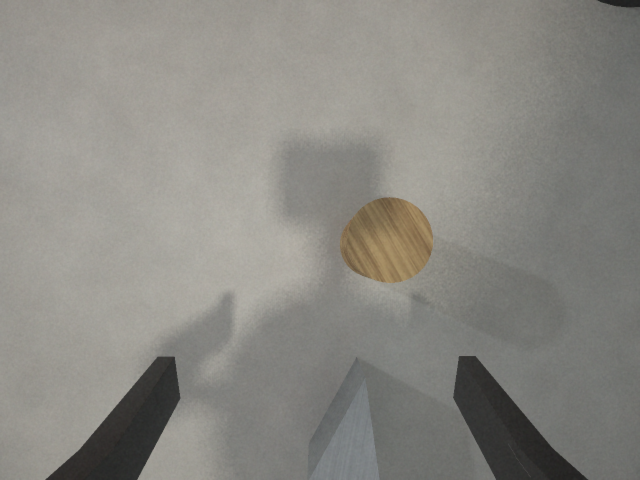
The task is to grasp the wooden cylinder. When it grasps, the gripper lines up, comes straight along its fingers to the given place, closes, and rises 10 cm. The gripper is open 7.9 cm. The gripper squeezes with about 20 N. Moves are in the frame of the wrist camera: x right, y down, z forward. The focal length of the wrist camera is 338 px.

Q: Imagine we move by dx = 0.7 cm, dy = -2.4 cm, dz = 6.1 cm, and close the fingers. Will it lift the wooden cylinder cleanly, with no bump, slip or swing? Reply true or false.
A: false

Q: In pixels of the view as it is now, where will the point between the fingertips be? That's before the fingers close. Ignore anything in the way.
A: (333, 272)

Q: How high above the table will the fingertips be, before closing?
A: 1.9 cm

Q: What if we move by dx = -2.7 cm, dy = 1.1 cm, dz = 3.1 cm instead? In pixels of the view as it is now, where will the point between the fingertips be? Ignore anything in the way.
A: (247, 372)
